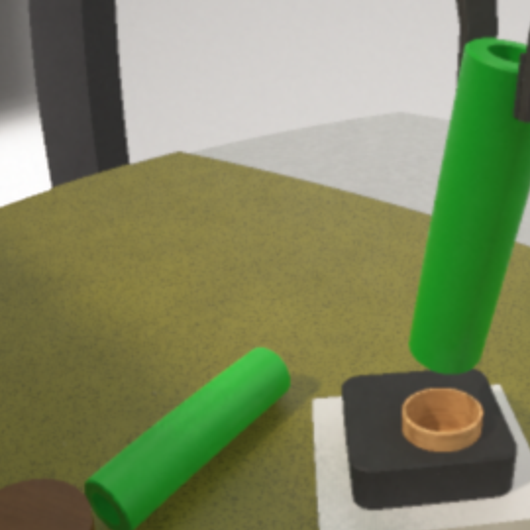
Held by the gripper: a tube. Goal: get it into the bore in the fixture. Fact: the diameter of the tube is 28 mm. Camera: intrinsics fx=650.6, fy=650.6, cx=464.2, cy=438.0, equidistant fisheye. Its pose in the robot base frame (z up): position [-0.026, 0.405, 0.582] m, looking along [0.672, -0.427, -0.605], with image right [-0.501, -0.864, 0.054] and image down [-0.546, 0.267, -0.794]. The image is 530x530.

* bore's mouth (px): (442, 409)
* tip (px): (445, 346)
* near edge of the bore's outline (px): (441, 431)
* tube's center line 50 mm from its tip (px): (471, 238)
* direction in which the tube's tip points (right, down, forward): [-0.18, 0.61, 0.77]
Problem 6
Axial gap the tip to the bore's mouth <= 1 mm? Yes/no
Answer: no
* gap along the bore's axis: 27.3 mm
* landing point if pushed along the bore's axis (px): (443, 406)
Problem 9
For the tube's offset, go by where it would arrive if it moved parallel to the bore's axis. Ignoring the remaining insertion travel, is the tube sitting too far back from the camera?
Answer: Yes.
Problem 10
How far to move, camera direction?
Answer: 2.1 mm toward the camera.
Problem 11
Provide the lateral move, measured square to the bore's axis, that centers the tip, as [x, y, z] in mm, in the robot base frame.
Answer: [-1.7, 1.2, 0.0]
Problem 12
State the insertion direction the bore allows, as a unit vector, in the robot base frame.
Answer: [0.00, 0.00, -1.00]
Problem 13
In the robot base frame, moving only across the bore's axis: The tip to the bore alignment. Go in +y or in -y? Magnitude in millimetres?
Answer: +y, 1.2 mm
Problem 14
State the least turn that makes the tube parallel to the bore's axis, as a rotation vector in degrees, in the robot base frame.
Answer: [1, 16, 0]
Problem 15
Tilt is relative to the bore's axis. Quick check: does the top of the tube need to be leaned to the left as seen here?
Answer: Yes.
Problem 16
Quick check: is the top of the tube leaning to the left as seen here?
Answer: No.
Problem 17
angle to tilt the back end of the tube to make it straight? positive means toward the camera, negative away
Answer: -14.5°
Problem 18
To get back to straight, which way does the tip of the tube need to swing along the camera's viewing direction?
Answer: Toward the camera
